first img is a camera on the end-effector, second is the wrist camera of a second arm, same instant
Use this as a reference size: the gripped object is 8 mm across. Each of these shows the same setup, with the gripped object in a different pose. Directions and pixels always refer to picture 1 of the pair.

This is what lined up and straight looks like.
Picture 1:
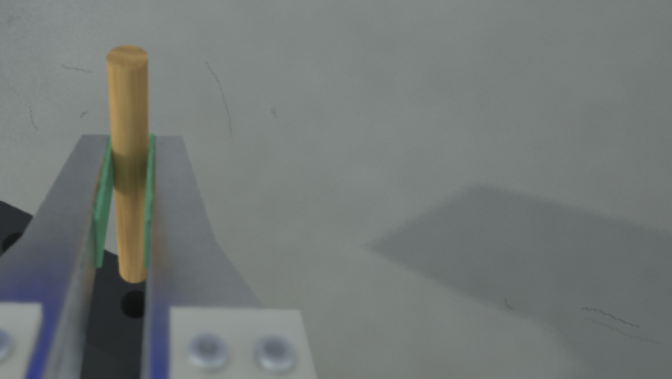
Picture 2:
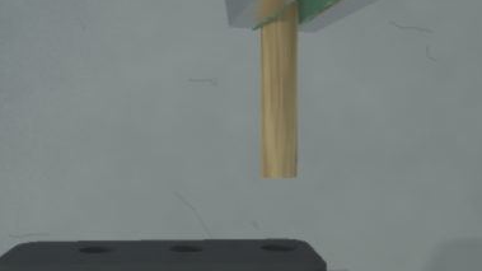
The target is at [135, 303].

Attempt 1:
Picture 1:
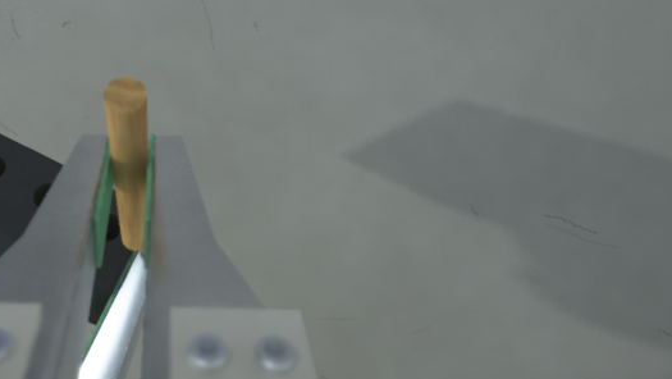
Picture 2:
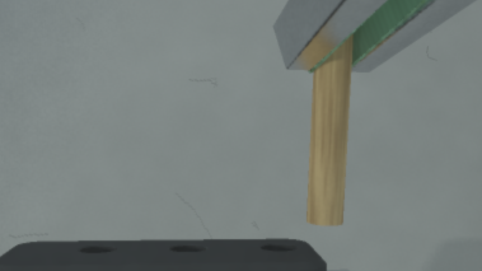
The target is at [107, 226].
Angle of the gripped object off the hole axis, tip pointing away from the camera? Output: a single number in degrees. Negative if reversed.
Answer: 4

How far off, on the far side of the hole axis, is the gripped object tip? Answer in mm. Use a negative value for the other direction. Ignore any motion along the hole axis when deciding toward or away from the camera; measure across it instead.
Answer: -7

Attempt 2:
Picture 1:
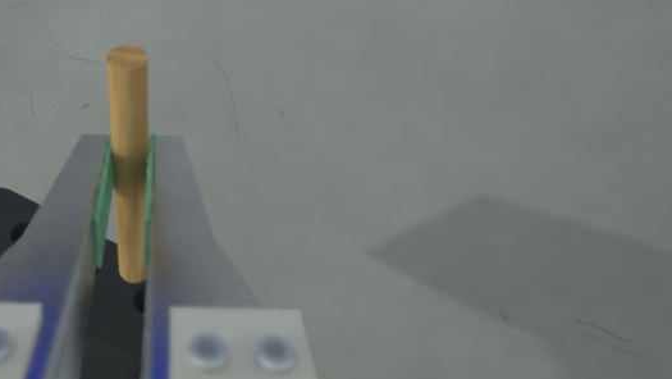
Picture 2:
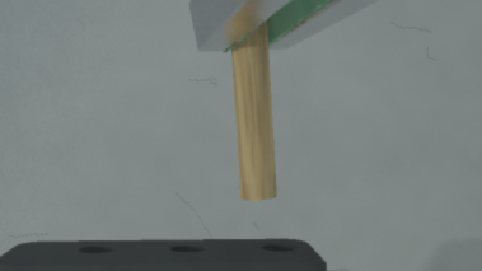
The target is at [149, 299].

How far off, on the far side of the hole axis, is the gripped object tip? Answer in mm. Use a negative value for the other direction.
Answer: 1

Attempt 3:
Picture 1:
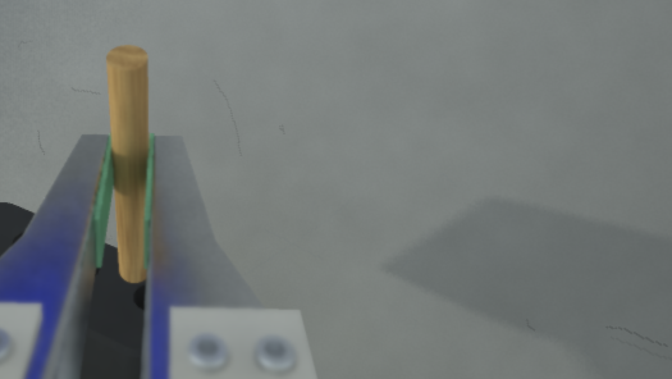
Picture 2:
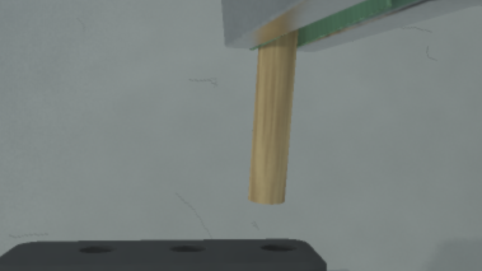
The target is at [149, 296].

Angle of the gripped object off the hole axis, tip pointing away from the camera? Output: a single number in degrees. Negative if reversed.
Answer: 7

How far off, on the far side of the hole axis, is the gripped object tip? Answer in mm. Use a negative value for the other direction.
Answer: 0
